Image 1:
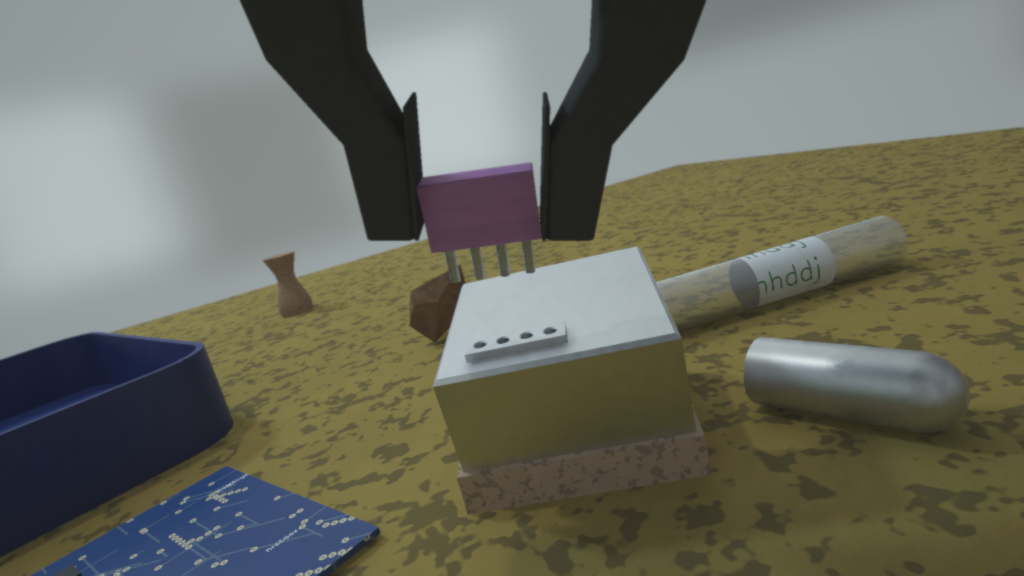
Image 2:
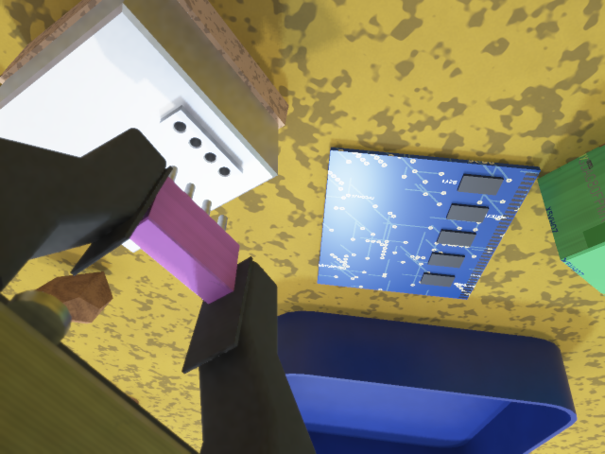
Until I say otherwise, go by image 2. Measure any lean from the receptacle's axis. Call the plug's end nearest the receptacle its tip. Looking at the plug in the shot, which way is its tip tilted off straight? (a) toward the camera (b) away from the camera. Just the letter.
b

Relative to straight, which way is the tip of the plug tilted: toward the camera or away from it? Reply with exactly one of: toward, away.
away

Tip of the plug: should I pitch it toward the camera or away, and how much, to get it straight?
Toward, 6°

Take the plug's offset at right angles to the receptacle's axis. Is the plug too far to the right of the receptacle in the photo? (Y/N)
Y

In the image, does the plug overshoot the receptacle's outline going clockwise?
No.

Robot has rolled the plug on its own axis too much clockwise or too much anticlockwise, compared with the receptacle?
anticlockwise

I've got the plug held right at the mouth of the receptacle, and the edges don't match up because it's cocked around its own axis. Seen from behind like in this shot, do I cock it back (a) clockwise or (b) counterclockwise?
a

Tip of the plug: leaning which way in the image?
Right
